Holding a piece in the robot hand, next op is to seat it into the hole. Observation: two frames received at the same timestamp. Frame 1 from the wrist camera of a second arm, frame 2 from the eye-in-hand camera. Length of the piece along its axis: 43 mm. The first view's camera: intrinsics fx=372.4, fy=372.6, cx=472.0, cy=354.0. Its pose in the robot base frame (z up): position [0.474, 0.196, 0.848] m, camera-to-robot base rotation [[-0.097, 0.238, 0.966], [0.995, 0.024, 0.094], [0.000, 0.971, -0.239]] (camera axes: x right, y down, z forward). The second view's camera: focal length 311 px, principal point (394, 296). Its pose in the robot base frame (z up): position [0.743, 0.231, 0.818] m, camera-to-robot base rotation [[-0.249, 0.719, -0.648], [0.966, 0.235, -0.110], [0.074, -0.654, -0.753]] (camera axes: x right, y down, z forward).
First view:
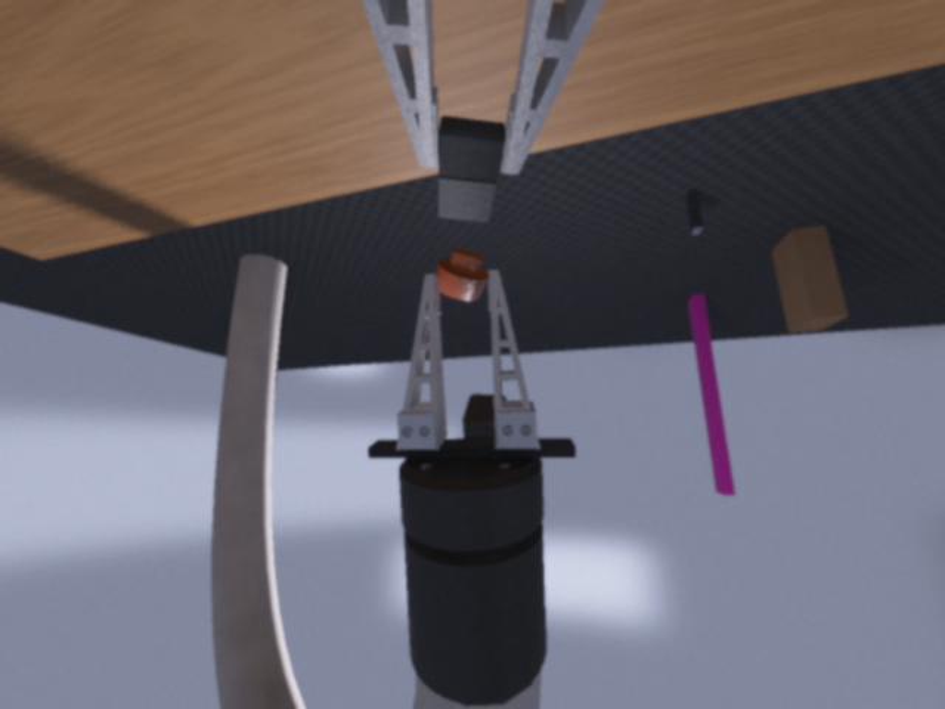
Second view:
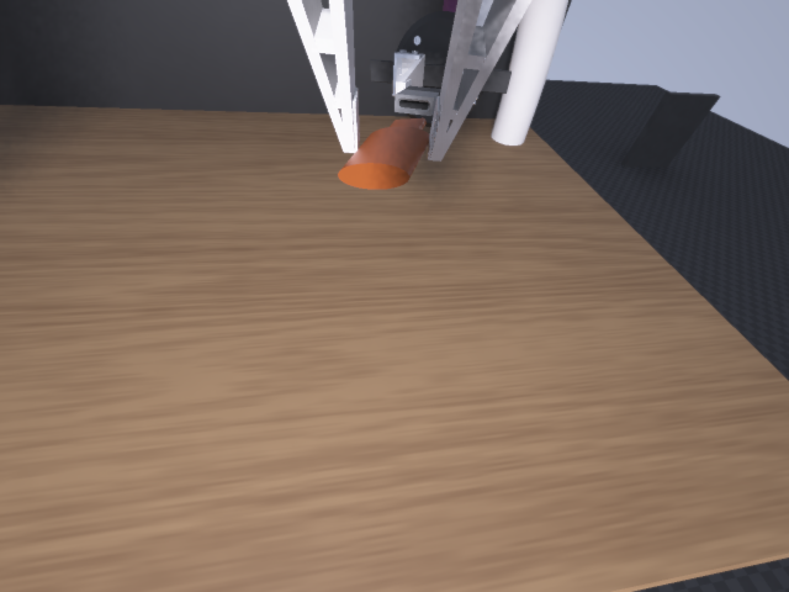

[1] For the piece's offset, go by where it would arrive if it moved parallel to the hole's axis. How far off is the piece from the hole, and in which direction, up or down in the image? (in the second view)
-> 2.1 mm down

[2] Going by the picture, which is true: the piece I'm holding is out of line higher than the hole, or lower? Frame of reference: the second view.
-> lower

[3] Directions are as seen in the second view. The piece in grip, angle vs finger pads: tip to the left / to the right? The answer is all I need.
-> right

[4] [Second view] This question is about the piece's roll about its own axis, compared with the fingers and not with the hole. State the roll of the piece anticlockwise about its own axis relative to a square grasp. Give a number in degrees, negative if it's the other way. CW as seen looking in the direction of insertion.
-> +14

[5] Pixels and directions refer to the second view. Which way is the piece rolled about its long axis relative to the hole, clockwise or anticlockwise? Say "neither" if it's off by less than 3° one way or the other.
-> anticlockwise

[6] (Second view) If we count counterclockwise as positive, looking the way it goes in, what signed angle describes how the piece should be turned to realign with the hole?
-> -10°

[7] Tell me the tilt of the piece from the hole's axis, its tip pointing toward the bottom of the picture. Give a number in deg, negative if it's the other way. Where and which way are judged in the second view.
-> -10

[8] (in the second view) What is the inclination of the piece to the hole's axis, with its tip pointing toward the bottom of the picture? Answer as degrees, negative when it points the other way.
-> -10
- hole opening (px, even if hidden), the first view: (464, 211)
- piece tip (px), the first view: (468, 253)
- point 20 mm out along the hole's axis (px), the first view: (460, 248)
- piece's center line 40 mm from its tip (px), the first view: (457, 288)
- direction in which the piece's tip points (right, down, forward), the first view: [0.15, -0.19, -0.97]
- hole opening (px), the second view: (413, 105)
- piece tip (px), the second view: (410, 122)
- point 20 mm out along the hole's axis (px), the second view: (404, 113)
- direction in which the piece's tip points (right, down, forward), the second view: [0.30, -0.74, 0.61]
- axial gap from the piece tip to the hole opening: 25.4 mm
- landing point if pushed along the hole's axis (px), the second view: (421, 110)
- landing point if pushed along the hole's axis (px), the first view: (474, 208)

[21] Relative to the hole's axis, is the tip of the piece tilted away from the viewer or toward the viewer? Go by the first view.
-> toward

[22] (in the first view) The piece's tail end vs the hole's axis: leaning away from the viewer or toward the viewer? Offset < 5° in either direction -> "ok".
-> away
